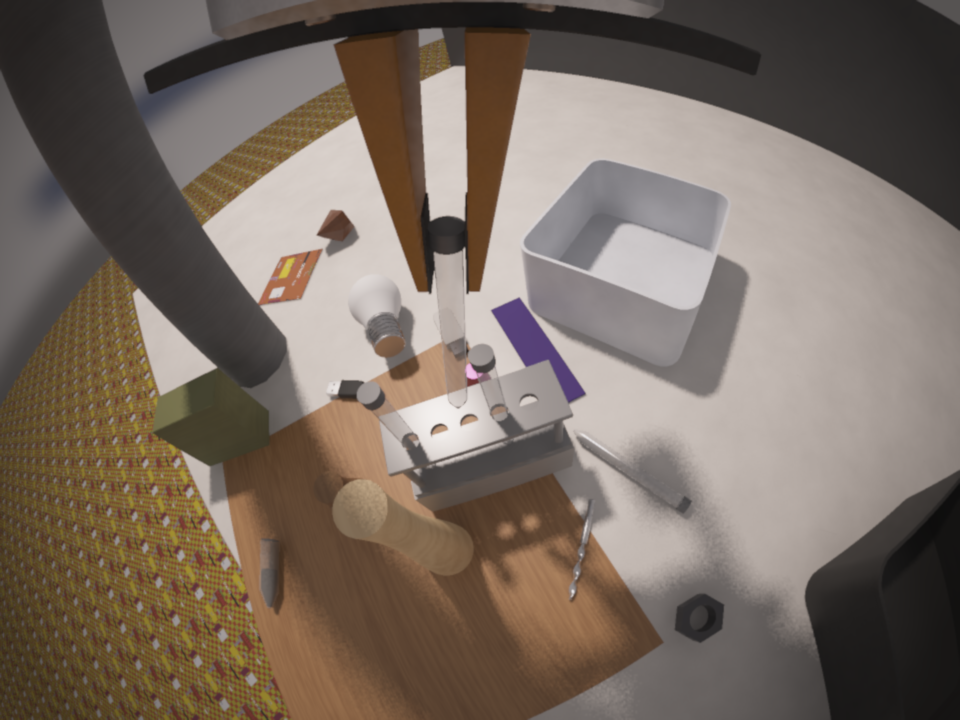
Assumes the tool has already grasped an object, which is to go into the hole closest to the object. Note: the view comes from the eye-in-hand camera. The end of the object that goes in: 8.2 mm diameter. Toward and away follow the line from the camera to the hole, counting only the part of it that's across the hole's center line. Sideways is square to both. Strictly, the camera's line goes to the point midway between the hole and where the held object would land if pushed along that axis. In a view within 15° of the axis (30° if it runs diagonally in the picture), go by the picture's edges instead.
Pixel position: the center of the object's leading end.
[458, 407]

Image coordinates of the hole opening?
[469, 422]

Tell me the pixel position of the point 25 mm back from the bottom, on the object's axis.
[455, 373]

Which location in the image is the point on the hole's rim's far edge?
[465, 414]

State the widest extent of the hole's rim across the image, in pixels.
19

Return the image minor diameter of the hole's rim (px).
17

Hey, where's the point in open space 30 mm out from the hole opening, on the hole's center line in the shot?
[454, 392]

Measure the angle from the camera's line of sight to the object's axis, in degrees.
30

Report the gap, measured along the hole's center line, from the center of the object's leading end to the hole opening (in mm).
23

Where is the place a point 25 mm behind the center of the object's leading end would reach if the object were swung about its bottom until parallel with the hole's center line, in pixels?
[443, 377]

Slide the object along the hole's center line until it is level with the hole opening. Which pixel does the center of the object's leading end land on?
[468, 427]

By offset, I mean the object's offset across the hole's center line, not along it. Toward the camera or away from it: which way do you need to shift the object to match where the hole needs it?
Away

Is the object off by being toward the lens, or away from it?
Toward the lens, 3 mm.

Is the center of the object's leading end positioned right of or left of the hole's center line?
left

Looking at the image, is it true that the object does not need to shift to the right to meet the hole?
No

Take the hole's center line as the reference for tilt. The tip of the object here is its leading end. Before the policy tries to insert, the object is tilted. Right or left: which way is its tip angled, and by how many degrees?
Left, 11 degrees

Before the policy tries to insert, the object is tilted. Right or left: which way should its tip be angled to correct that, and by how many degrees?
Right, 11 degrees
